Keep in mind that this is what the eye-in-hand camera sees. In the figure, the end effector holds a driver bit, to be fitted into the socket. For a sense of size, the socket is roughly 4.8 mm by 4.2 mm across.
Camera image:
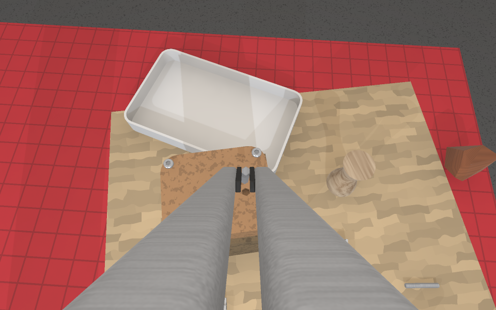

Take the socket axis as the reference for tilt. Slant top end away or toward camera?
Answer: away
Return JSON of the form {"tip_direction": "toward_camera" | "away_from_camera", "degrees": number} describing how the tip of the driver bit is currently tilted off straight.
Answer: {"tip_direction": "away_from_camera", "degrees": 9}
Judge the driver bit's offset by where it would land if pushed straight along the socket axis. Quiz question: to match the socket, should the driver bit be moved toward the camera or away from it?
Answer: Toward it
